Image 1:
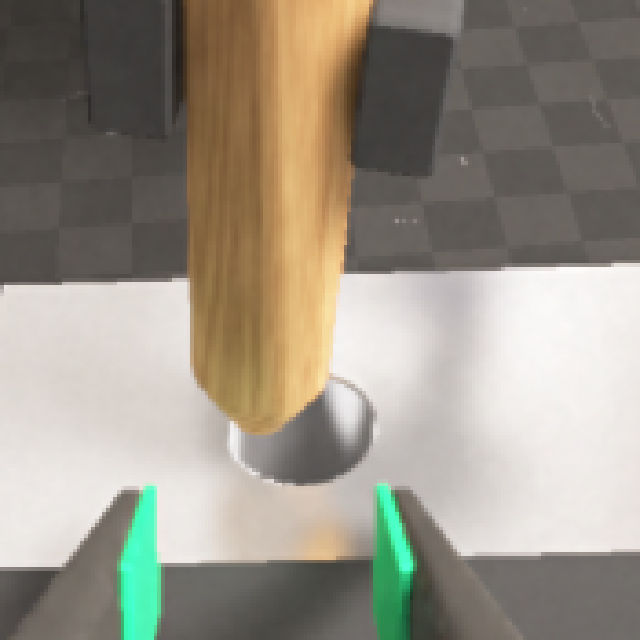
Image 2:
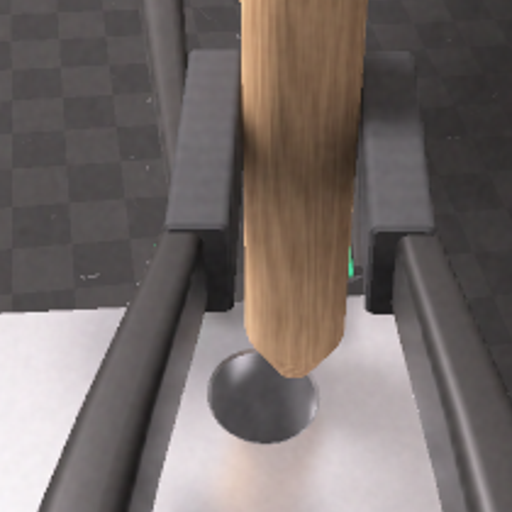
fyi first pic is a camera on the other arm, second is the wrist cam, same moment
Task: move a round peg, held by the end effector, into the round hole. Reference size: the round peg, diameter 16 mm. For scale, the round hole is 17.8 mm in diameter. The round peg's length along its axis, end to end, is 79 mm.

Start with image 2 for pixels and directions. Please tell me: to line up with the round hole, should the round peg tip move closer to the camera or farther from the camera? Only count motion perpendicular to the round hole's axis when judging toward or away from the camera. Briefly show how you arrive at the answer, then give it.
Image 2: lower end at (294, 362), round hole at (263, 394)
Image 1: lower end at (258, 413), round hole at (301, 425)
Let g be the gap along the axis, d the offset away from image 2's camera, and s the offset to the right in image 2
s ≈ 4.3 mm
In image 2 it looks 5.8 mm out along the axis: 0.58 g + 0.81 d - 0.02 s = 5.8
In image 1 it looks 1.6 mm out along the axis: 0.64 g - 0.74 d + 0.2 s = 1.6
Solving: g = 5.2 mm, d = 3.5 mm
So: closer
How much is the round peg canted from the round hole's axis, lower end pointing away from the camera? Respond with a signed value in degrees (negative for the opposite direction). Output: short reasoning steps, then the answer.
If it were straight, the round peg would be seen about 38° from end-on
It's seen about 38° from end-on
Its rear end leans 38 - 38 = 0°
So: 0
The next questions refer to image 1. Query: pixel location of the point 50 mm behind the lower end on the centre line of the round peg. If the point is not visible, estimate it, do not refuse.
(275, 54)
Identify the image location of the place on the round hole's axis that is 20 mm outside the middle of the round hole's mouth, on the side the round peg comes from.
(297, 309)
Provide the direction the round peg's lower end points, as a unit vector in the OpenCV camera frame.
[-0.03, 0.61, 0.79]
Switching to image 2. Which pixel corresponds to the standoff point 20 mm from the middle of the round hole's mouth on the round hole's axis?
(273, 316)
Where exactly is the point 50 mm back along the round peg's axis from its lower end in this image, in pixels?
(300, 131)
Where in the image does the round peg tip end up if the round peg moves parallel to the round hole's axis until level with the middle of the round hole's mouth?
(291, 380)
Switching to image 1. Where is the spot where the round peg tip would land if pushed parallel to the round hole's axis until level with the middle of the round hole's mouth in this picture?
(260, 441)
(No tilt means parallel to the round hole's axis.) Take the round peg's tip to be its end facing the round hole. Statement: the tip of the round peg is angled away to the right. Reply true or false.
false
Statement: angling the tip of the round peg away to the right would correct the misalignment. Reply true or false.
true
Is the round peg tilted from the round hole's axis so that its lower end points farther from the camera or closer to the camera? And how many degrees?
farther, 1 deg
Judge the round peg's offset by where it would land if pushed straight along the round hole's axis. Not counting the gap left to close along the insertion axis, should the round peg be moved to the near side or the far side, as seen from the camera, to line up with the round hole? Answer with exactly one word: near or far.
far
